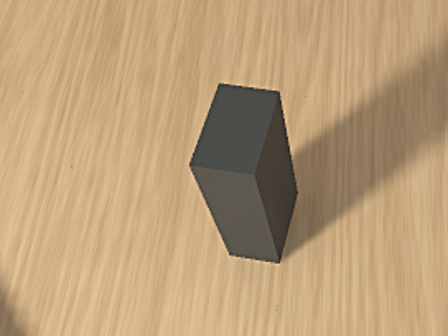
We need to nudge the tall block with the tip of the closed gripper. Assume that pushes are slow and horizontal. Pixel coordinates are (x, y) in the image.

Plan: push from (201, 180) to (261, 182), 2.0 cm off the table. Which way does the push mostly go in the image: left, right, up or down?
right

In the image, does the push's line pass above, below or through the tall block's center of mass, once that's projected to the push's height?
Above it

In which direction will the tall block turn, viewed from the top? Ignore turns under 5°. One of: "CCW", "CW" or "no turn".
CW
